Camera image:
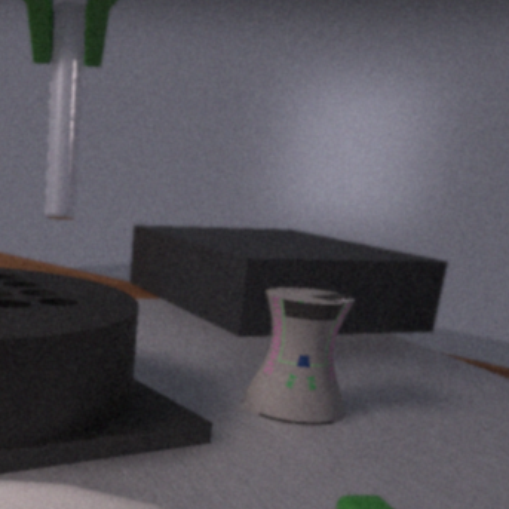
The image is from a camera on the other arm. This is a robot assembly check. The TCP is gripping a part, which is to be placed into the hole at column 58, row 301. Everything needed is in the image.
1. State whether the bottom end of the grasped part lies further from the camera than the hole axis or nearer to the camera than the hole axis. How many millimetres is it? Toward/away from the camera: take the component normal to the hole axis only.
Unclear from this view: somewhere between 12.0 mm further and 25.0 mm further. I'd look again from closer, or from another side.
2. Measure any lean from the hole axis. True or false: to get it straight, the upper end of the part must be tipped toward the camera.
True
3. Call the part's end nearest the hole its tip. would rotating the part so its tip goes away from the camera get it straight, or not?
yes
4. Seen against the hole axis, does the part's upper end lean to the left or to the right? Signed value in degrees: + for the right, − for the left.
0
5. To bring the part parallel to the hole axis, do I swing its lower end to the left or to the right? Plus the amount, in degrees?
0°
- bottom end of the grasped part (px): [61, 218]
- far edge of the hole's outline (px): [58, 298]
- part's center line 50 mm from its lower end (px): [67, 85]
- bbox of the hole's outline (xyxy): [37, 298, 78, 306]
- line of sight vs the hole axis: 79°
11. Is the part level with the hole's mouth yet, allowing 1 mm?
no
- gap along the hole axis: 30.5 mm
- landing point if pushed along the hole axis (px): [58, 294]
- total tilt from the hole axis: 10°
